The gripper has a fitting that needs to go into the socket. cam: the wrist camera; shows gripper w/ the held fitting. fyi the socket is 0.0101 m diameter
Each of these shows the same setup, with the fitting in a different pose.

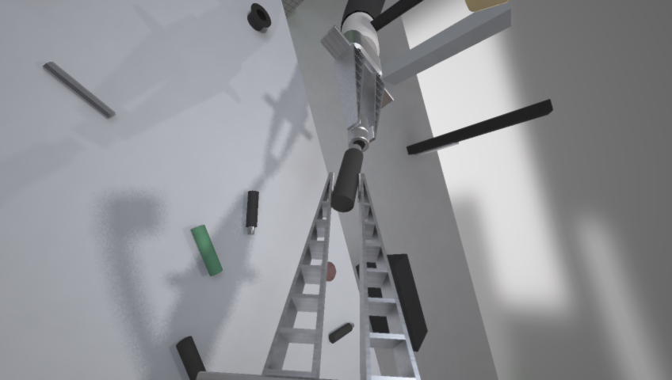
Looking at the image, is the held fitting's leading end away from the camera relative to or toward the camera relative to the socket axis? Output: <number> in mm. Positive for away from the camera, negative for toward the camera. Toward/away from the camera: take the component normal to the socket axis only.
-2
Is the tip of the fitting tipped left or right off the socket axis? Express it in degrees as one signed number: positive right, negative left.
7.7
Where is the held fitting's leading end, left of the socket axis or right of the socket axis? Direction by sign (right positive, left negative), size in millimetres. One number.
-2
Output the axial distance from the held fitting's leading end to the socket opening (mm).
5 mm

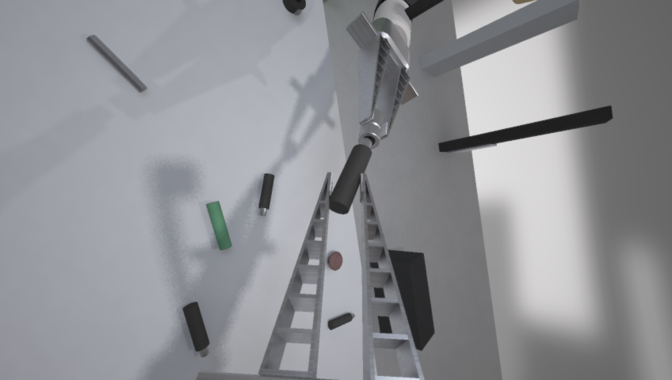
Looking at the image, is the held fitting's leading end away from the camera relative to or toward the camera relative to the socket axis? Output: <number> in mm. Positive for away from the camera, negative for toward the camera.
-4
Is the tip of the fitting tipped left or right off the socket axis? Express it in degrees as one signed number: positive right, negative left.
9.3
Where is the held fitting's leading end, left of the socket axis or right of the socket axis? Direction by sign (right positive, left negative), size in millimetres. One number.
-2
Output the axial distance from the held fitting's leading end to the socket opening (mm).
6 mm

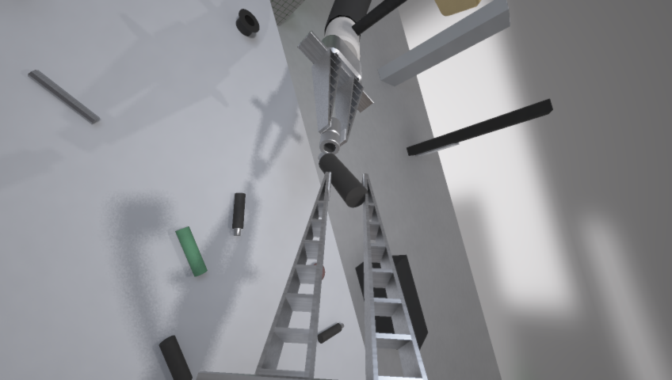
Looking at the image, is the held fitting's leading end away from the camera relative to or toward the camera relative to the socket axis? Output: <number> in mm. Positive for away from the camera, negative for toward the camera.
0
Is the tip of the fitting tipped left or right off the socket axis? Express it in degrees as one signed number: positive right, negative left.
-22.4
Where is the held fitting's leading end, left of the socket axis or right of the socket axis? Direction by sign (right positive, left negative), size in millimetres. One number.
-4
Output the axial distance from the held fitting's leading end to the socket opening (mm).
11 mm

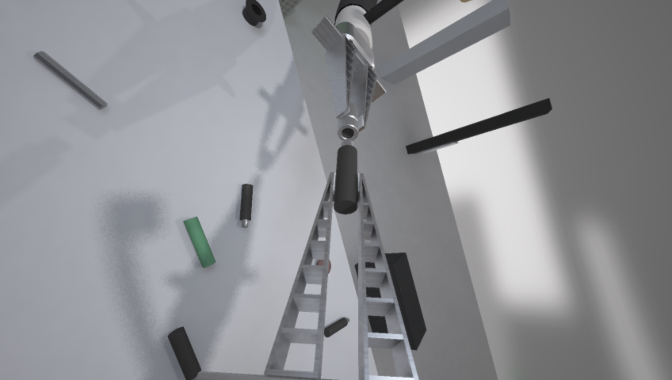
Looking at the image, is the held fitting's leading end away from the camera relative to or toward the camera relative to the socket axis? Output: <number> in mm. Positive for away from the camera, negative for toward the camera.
0
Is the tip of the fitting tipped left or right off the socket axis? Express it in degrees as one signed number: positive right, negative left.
0.0
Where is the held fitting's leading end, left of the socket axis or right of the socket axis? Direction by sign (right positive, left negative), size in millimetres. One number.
0
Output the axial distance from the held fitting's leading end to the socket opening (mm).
12 mm

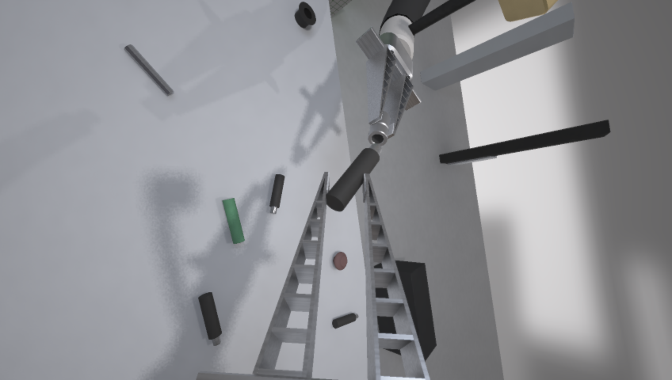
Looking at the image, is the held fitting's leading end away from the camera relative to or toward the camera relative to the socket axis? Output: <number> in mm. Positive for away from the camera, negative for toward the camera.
-13
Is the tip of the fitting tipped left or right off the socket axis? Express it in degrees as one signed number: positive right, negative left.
19.4
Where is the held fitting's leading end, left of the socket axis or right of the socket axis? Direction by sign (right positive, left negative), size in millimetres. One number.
0
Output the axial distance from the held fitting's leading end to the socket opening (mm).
28 mm

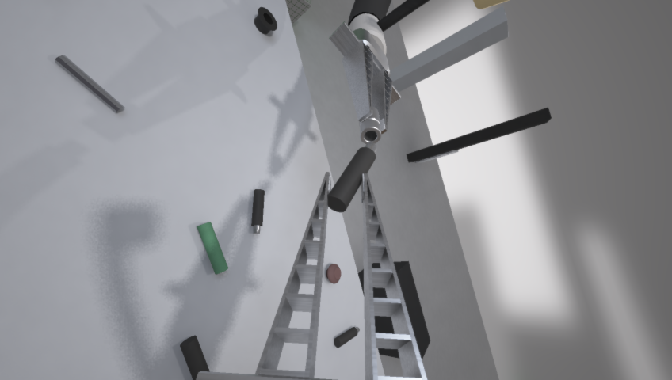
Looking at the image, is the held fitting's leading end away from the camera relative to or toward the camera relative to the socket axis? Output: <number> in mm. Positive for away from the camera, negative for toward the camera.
0
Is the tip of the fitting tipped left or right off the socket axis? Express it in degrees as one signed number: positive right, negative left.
23.8
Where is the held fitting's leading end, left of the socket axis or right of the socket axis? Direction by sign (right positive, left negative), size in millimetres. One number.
0
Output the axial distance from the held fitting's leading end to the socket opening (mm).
13 mm

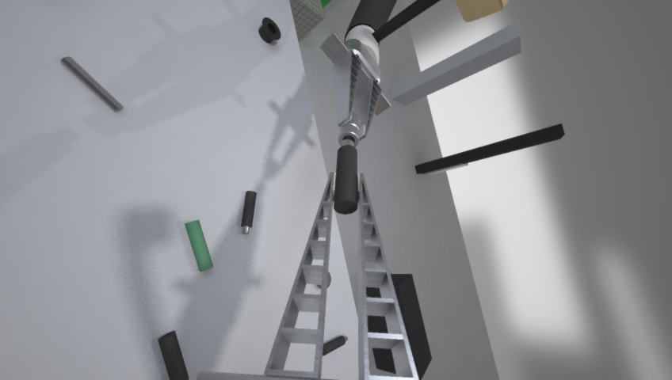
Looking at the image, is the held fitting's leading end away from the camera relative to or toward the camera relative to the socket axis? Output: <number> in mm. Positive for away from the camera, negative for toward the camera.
-4
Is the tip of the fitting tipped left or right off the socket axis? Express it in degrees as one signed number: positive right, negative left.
-3.4
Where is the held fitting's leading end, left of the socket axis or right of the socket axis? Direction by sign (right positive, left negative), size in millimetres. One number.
-1
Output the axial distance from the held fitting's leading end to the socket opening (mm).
10 mm

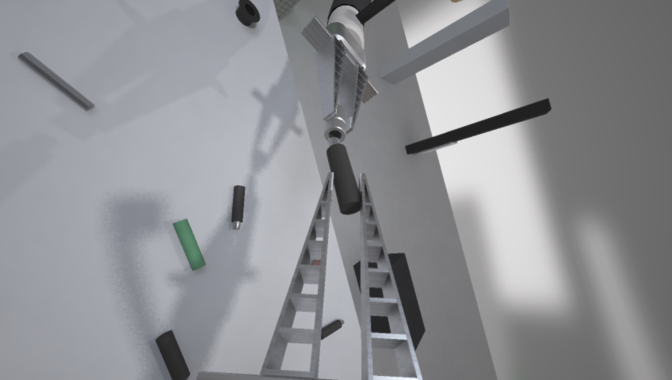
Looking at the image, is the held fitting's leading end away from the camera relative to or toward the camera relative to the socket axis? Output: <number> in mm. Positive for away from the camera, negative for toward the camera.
-2
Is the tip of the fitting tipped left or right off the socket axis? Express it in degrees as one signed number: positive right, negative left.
-14.0
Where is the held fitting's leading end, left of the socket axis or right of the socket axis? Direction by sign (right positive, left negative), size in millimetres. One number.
-1
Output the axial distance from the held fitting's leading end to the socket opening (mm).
9 mm
